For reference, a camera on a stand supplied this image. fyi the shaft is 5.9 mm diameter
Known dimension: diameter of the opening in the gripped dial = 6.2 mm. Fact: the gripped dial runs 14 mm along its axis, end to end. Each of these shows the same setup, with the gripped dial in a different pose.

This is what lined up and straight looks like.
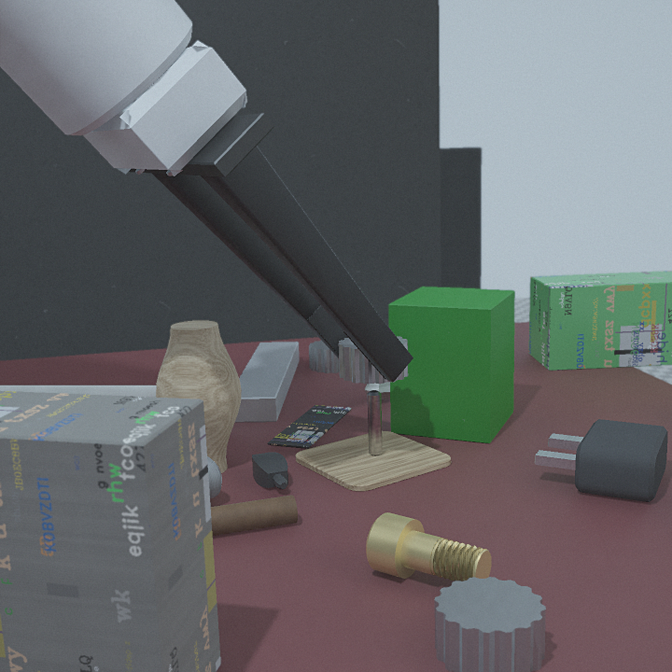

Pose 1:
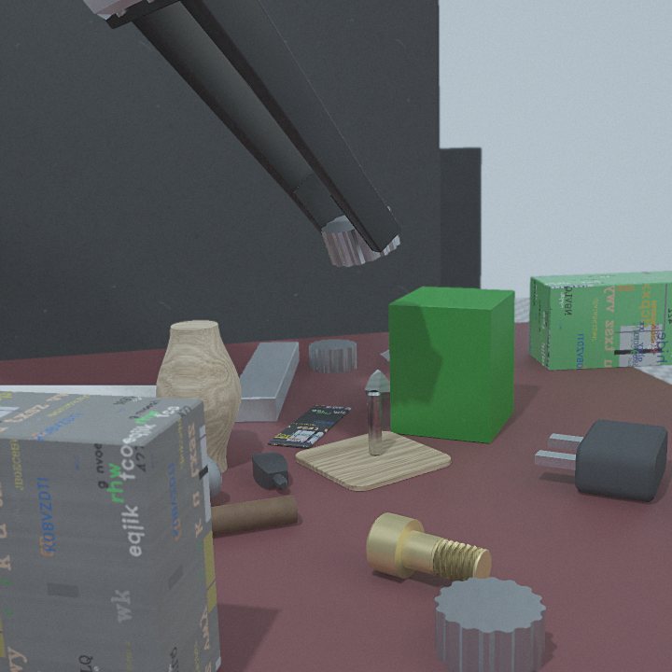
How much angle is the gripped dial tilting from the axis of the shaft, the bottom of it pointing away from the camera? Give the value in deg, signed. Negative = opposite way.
10
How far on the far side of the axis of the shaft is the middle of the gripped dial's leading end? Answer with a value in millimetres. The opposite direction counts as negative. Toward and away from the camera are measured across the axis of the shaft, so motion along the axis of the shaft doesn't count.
-2.3
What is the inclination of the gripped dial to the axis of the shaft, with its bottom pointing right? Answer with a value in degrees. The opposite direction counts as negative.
16
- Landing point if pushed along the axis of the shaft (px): [369, 393]
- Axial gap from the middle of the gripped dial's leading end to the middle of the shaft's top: 59.7 mm

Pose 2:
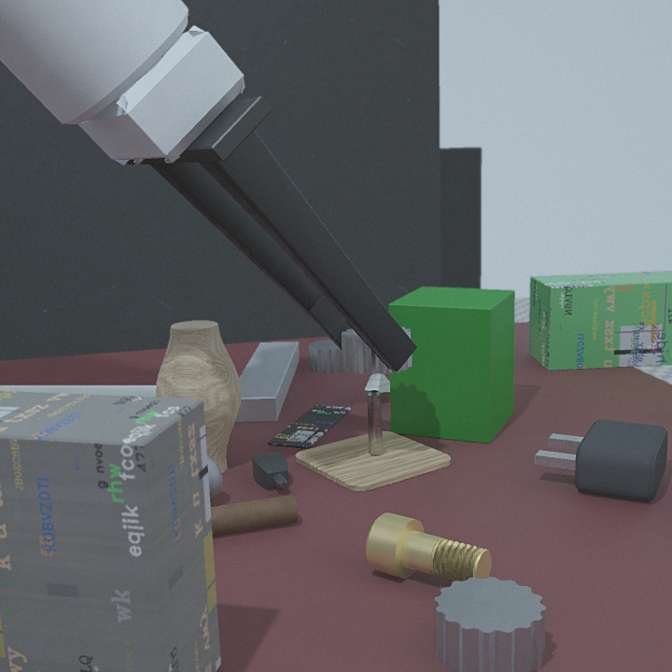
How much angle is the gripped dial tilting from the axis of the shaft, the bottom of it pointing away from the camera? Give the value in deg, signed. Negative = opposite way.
-1
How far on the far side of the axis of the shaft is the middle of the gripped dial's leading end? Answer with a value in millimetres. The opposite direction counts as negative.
-3.0
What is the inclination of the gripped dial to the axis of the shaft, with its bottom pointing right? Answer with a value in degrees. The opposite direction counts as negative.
1
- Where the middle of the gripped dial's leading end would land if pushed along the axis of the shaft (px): [378, 393]
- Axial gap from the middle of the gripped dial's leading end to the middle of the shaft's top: 11.9 mm

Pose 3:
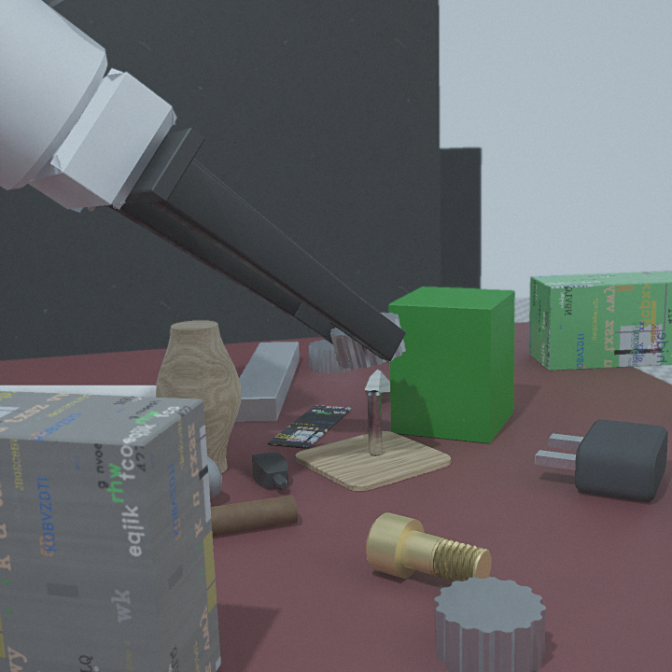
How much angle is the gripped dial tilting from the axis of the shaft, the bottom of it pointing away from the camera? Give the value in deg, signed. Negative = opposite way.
3
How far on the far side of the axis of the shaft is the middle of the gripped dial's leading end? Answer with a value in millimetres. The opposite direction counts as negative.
-3.4
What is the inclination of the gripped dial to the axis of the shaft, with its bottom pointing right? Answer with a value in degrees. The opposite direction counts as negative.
12
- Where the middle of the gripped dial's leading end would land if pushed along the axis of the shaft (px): [373, 393]
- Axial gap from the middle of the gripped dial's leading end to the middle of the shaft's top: 16.2 mm

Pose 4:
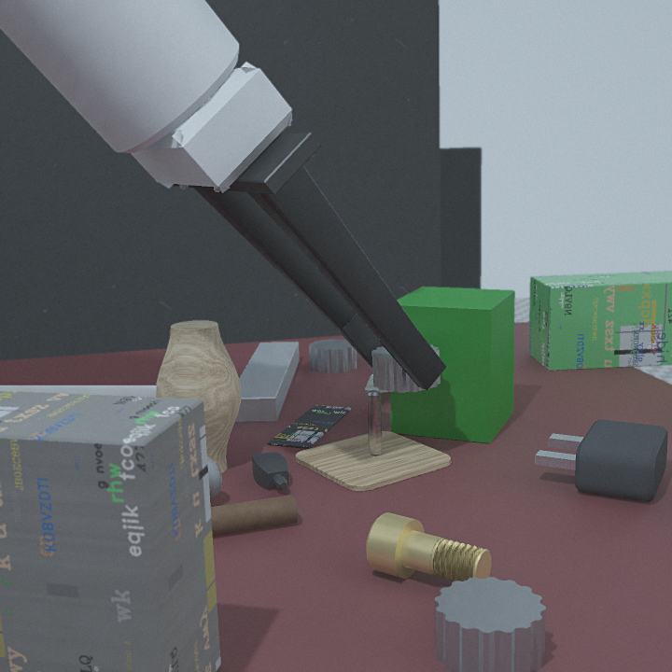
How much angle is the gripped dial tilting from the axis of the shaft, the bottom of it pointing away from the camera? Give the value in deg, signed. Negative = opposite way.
1
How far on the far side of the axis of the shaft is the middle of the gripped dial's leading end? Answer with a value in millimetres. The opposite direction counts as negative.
9.3
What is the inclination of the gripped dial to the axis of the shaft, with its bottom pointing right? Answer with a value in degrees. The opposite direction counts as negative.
2
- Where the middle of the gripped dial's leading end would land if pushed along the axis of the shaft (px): [406, 384]
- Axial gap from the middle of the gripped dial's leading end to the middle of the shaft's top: 0.9 mm

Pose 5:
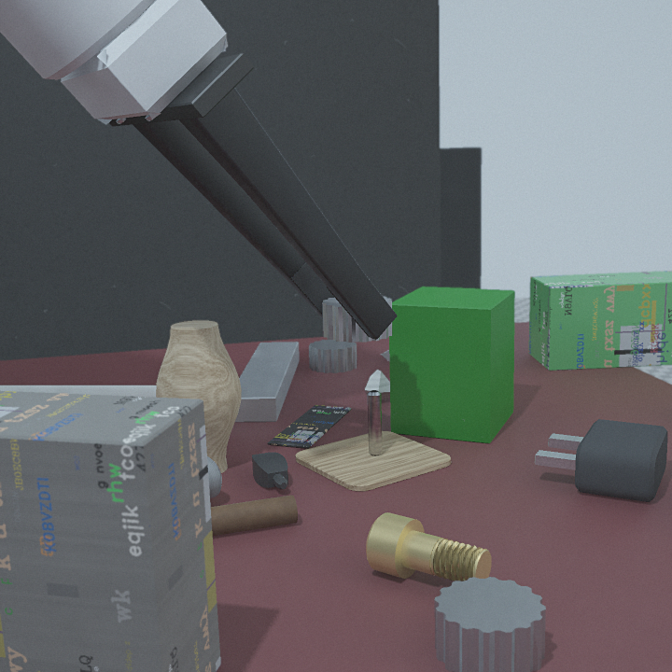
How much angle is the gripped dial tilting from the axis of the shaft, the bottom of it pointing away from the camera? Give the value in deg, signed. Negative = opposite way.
0
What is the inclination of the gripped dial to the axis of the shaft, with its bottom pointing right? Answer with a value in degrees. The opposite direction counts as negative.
0
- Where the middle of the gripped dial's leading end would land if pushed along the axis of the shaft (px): [359, 391]
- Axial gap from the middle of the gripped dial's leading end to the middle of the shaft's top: 24.9 mm

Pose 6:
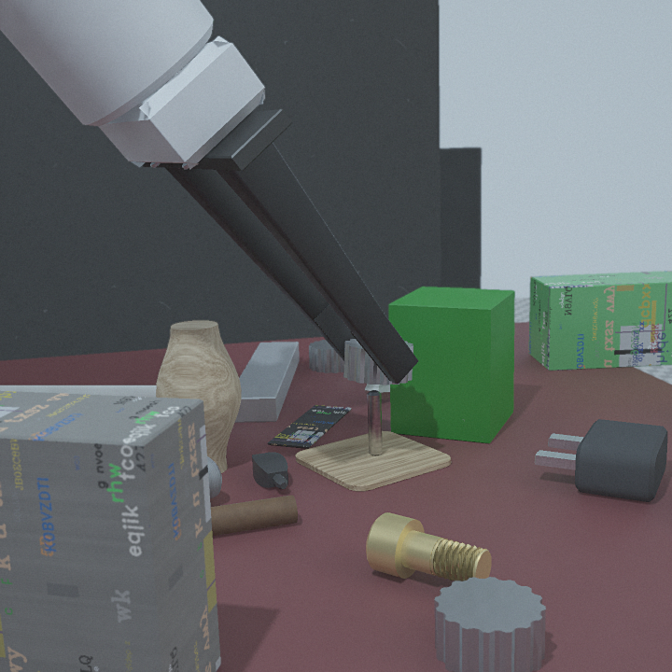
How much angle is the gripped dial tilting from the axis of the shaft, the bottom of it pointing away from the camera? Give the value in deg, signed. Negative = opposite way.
-2
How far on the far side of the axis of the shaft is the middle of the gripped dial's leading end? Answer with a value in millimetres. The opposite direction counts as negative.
1.1
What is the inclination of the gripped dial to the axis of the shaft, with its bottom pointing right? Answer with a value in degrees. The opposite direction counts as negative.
-4
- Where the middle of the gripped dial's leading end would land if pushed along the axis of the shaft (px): [377, 390]
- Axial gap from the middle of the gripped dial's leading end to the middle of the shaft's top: 6.0 mm

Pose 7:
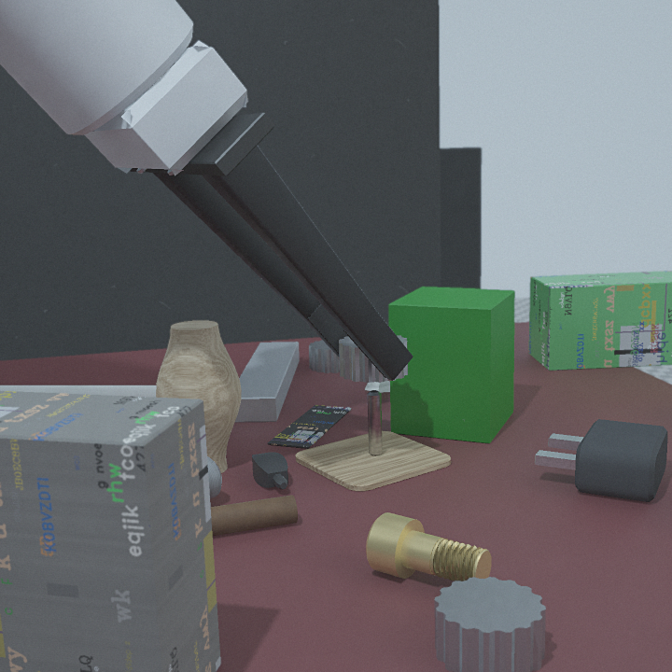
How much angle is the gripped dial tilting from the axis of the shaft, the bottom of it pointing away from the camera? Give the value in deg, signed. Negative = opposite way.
0
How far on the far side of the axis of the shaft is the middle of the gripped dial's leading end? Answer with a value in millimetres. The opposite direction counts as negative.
1.6
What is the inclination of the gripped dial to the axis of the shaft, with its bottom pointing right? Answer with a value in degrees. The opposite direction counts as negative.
0
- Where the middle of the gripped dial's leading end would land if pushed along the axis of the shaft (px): [374, 390]
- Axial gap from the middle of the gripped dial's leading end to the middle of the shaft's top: 7.4 mm
